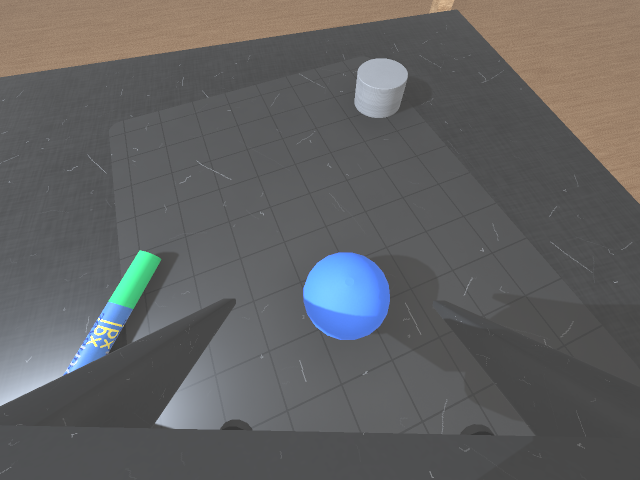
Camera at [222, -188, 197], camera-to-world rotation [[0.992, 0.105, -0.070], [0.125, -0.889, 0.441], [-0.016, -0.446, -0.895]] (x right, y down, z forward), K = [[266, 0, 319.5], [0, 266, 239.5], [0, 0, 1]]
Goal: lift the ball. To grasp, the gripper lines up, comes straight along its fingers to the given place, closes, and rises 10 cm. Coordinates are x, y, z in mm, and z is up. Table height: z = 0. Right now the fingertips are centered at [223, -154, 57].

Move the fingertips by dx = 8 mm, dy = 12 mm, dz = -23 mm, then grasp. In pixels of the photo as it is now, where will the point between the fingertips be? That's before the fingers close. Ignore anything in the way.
[347, 294]

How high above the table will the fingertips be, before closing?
34 mm

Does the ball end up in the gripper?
Yes

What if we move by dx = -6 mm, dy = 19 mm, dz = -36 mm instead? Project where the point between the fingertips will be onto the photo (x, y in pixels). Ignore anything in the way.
[325, 286]

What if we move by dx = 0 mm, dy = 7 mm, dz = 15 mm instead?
[335, 281]

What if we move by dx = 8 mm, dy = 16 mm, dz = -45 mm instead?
[345, 295]

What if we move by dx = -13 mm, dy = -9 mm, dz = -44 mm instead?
[310, 329]

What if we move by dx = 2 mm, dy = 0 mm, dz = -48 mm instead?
[334, 319]

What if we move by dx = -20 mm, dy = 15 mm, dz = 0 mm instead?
[300, 271]

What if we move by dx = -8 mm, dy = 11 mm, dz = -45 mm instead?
[321, 300]

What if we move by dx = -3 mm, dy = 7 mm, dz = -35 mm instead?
[329, 304]
